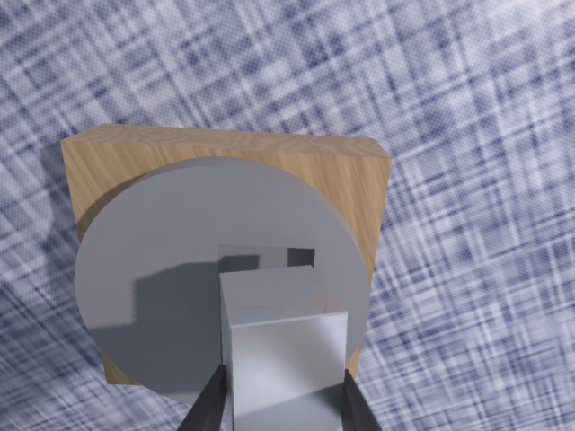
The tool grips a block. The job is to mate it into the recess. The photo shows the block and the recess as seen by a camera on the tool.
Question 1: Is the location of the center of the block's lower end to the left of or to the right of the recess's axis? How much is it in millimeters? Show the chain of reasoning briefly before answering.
Leading end at [266, 340], recess at [264, 311]
Gap along the axis ≈ 18.0 mm
Pushed straight in, it lands at [269, 306]
Its miss has a component of 4.9 px to the right
Scale that way ≈ 2.58 px/mm
Offset = 4.9 / 2.58 = 1.9 mm
Final answer: 1.9 mm right
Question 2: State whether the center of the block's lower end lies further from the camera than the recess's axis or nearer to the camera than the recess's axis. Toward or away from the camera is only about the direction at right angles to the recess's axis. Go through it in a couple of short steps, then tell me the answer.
Leading end at [266, 340], recess at [264, 311]
Gap along the axis ≈ 18.0 mm
Pushed straight in, it lands at [269, 306]
Its miss has a component of 5.2 px nearer to the camera
Scale that way ≈ 2.09 px/mm
Offset = 5.2 / 2.09 = 2.5 mm
Final answer: nearer
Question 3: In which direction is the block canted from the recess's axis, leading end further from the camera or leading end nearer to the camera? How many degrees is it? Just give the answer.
11° further
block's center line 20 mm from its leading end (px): [279, 379]
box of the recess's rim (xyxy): [217, 243, 315, 369]
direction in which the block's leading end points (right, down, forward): [-0.25, -0.24, 0.94]
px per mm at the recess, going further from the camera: 2.1
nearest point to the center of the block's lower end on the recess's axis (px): [260, 345]
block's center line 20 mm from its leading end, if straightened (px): [261, 389]
